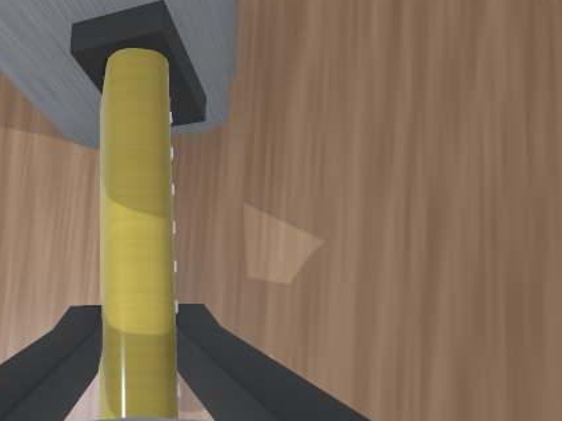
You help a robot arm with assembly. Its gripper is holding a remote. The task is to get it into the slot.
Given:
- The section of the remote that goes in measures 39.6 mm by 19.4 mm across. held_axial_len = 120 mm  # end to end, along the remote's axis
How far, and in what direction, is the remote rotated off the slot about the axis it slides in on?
31 degrees clockwise

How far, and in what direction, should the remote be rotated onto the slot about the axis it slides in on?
31 degrees counterclockwise

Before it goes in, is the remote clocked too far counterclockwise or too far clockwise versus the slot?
clockwise

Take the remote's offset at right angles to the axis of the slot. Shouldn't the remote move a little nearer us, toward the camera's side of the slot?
No

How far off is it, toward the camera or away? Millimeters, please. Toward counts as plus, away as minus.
+4.6 mm

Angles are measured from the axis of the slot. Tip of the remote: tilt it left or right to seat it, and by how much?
Right by 4°

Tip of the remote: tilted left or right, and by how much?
Left by 4°

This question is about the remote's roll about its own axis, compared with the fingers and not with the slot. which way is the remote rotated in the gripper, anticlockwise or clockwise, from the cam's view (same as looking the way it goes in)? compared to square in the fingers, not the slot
clockwise

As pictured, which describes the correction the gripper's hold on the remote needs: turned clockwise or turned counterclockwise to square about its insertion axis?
It needs to be turned counterclockwise.

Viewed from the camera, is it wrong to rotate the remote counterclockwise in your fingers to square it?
No

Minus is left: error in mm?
-4.2 mm

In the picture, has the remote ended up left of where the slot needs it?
Yes
